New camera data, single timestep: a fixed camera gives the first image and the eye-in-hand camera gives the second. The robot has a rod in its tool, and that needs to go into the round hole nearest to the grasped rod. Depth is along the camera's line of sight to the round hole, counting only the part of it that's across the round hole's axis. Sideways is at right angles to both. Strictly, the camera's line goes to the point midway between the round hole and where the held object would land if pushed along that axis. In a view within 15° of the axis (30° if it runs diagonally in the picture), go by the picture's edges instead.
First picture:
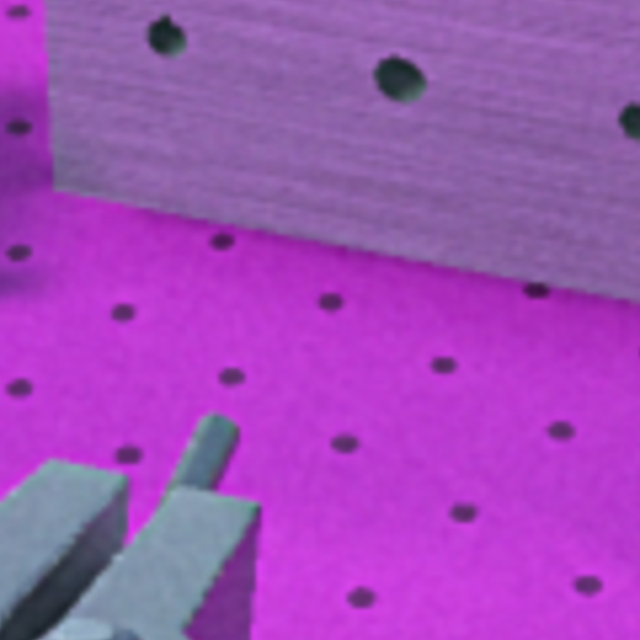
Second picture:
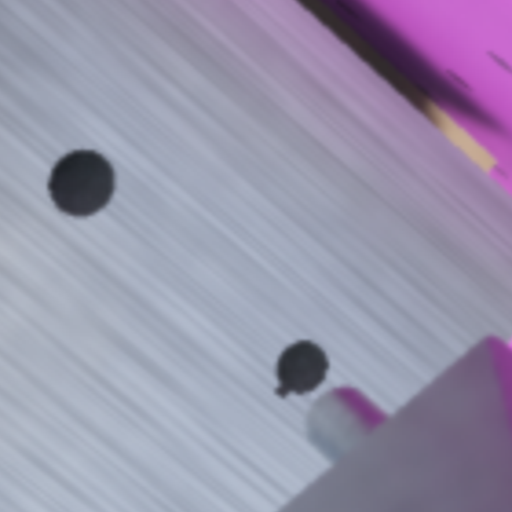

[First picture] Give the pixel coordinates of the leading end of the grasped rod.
(219, 432)
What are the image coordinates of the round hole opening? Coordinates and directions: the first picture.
(400, 79)
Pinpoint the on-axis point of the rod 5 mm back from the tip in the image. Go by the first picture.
(201, 468)
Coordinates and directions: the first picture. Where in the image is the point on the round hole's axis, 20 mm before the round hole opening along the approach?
(342, 198)
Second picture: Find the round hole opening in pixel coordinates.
(82, 183)
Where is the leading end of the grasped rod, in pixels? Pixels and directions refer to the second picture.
(341, 423)
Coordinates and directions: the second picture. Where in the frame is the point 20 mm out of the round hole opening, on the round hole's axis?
(152, 247)
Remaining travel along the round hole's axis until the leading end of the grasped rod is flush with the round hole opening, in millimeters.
56 mm
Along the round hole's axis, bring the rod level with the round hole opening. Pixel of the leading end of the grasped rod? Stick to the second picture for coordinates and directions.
(86, 189)
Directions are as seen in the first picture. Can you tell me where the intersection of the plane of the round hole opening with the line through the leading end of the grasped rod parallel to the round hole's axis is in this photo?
(393, 77)
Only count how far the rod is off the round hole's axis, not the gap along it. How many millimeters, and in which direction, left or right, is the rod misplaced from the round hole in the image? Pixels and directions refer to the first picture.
1 mm, left
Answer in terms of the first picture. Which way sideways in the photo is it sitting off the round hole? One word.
left
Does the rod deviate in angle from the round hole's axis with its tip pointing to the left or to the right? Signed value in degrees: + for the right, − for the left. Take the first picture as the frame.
0
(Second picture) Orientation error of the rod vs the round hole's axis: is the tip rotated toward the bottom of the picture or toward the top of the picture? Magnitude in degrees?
Unclear from this view: somewhere between 18° up and 21° down. A closer look or another angle would help.
